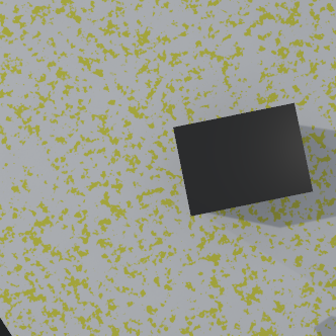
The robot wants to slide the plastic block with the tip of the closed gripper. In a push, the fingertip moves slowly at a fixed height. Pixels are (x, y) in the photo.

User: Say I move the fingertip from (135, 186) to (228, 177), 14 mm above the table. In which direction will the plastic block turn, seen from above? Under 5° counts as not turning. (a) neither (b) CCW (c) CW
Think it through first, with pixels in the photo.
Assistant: In the photo, it goes mostly right.
The center of mass is at (239, 163).
The push's line passes below the center of mass.
Pushing right, below the center of mass, turns it counterclockwise.
Answer: b
